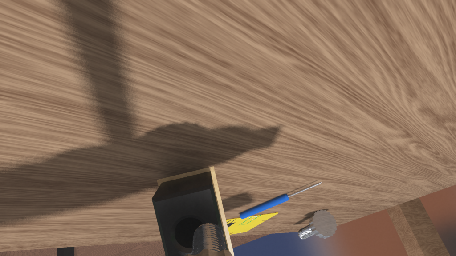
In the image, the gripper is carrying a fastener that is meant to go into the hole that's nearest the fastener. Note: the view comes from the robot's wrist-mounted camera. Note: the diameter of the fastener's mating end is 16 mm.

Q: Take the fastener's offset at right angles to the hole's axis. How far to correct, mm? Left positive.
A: 10 mm
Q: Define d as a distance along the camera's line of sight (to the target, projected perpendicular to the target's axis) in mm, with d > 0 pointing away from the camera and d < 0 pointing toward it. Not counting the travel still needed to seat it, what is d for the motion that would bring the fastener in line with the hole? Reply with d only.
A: 2
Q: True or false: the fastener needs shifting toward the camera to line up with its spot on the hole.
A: False
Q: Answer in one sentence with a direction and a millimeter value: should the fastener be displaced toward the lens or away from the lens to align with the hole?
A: It should be displaced 2 mm away from the lens.
